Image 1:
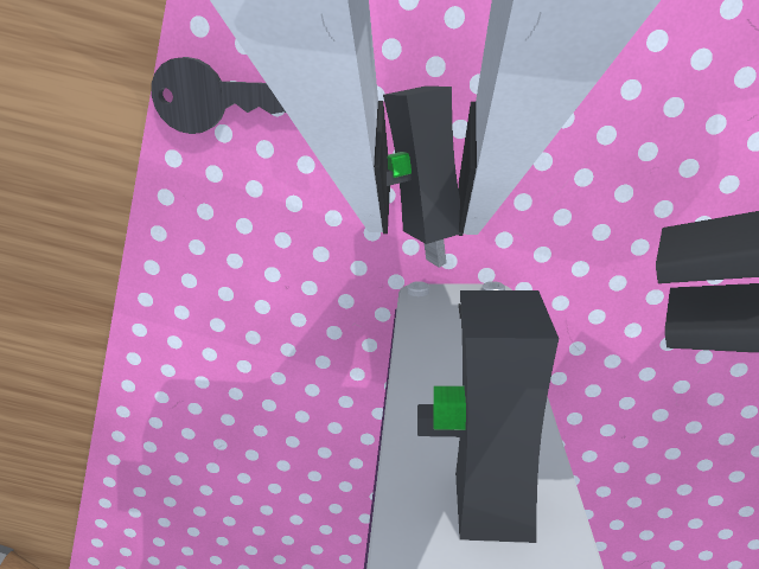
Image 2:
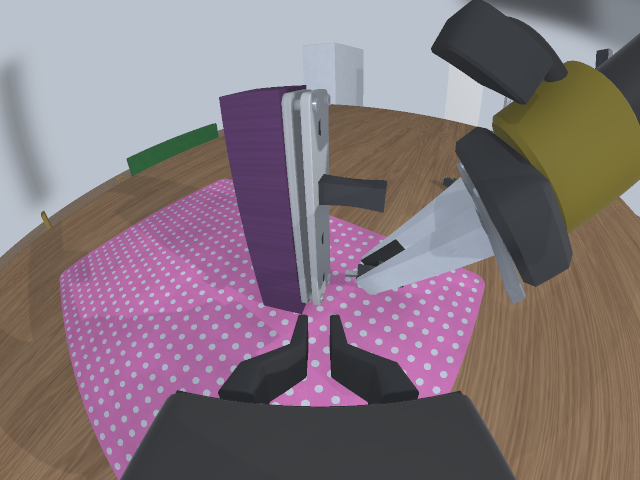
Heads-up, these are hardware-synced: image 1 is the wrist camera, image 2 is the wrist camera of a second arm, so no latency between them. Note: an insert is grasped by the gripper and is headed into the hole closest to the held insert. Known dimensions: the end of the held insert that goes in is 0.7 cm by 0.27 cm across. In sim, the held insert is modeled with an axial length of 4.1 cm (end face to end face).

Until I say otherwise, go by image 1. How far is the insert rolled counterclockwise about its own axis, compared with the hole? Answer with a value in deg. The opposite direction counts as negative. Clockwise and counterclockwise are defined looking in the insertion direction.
+27
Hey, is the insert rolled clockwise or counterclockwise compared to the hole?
counterclockwise
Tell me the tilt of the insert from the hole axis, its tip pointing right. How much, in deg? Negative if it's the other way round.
+7
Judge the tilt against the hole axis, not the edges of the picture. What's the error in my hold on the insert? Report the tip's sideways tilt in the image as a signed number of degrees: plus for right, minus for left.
7°
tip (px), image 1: x=437, y=262
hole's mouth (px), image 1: x=466, y=310
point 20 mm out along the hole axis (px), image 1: x=468, y=236
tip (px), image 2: x=345, y=273
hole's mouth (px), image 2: x=323, y=277
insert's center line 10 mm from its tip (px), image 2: x=360, y=274
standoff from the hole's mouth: 0.0133 m
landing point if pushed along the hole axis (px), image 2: x=326, y=270
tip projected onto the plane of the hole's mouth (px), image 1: x=437, y=310
